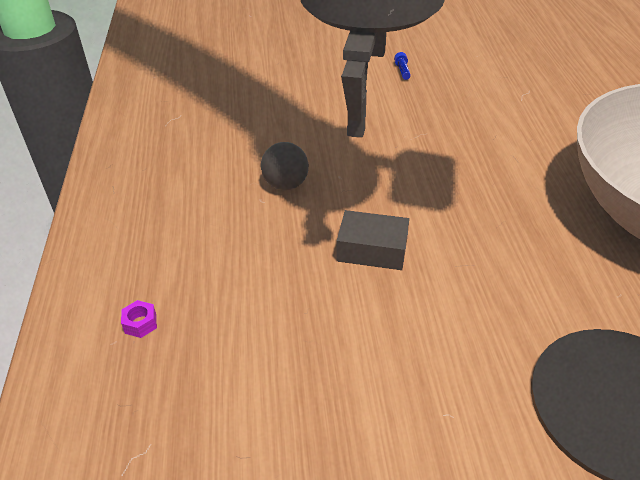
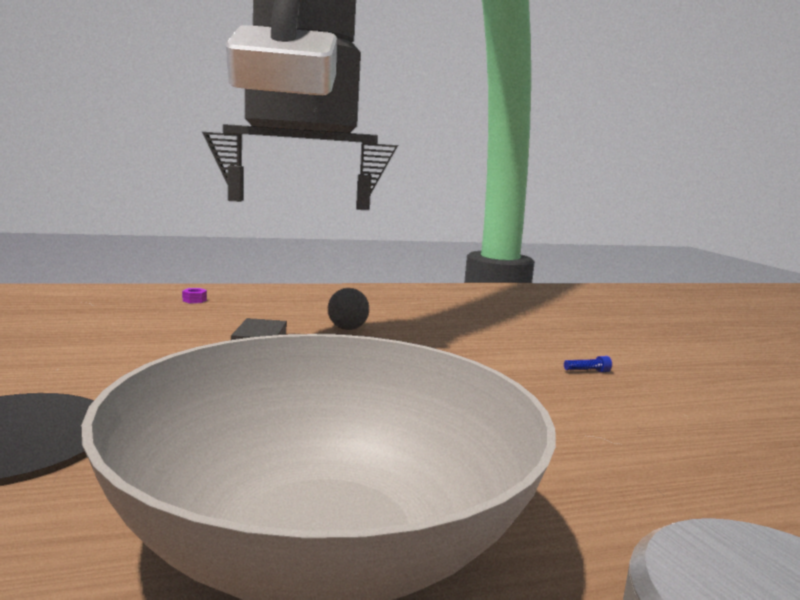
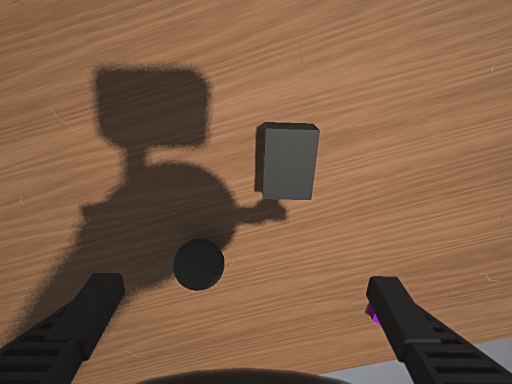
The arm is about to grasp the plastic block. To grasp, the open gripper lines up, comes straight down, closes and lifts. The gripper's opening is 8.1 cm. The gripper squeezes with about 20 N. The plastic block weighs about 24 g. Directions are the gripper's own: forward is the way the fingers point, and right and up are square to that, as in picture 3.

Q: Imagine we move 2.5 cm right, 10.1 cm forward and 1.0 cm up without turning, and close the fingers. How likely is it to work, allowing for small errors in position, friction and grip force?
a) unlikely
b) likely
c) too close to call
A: b
